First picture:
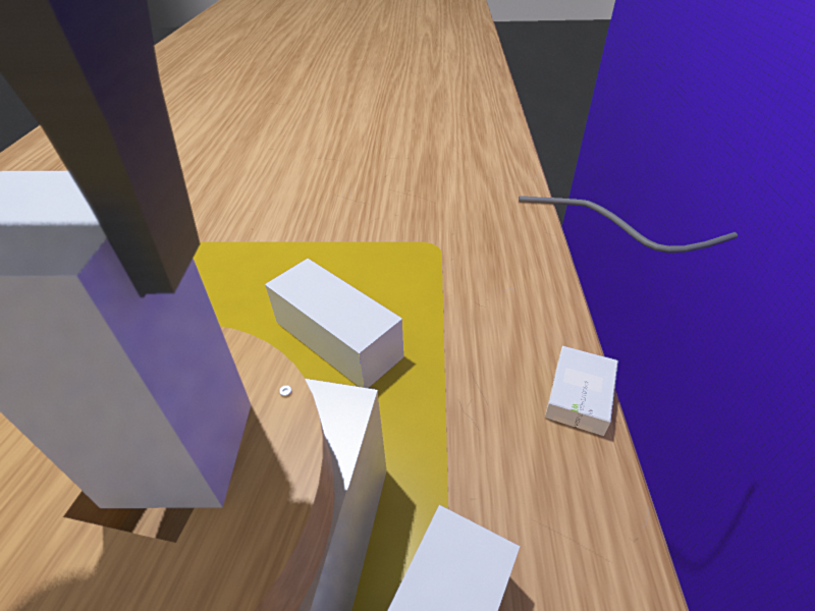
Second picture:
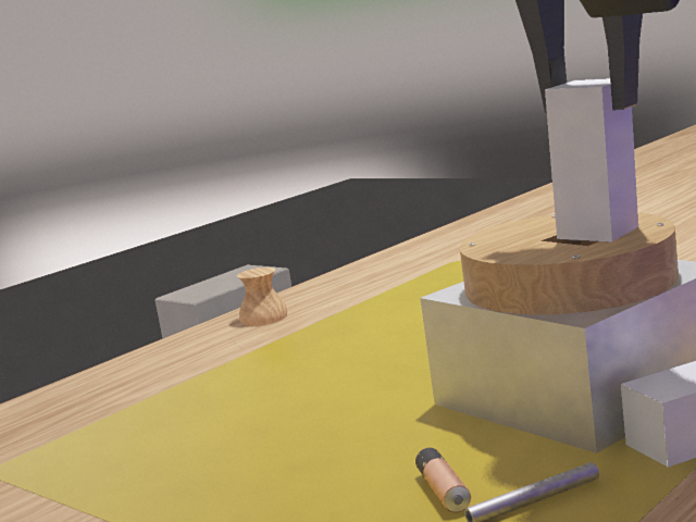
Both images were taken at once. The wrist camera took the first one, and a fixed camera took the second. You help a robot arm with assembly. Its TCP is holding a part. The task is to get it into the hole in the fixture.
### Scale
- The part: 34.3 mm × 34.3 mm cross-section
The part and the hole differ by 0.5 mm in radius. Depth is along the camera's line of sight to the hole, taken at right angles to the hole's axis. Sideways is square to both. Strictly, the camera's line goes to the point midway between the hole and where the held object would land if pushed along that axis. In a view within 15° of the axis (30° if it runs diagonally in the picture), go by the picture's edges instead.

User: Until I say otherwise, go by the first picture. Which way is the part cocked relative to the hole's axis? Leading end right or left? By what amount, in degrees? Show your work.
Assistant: Leading end at [182, 452]
50 mm back along its center line: [113, 344]
If it were straight, that would be at [108, 344]
The difference has a component of 4.1 px right
At about 4.89 px/mm, that's 4.1 / 4.89 = 0.8 mm
Its rear end leans asin(0.8 / 50) = 1° that way, so its leading end points left
Answer: 1 degree left
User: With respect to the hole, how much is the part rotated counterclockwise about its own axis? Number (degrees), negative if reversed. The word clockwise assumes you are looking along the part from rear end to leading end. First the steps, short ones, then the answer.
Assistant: Across its leading end, its midline runs from [126, 452] to [238, 451]
Matched to the hole, that would run from [132, 441] to [233, 462]
So it's rolled about 12° counterclockwise
Answer: 12
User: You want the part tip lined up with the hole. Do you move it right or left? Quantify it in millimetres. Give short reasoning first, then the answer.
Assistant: Leading end at [182, 452], hole at [155, 469]
Gap along the axis ≈ 0.6 mm
Pushed straight in, it lands at [183, 452]
Its miss has a component of 32.2 px right
Scale that way ≈ 3.84 px/mm
Offset = 32.2 / 3.84 = 8.4 mm
Answer: 8.4 mm left
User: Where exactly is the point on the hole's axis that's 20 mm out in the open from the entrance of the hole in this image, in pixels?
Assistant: [126, 434]
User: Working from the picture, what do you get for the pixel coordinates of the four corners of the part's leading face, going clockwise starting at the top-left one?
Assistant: [148, 405], [251, 404], [222, 507], [100, 508]
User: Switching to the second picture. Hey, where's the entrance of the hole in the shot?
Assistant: [583, 235]
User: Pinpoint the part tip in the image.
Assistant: [597, 232]
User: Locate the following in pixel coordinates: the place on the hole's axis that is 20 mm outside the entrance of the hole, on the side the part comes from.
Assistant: [580, 202]
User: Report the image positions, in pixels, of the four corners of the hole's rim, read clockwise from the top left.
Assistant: [539, 240], [579, 226], [627, 230], [587, 246]
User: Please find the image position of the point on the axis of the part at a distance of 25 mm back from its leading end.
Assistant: [595, 190]
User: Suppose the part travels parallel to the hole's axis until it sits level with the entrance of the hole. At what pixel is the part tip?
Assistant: [598, 233]
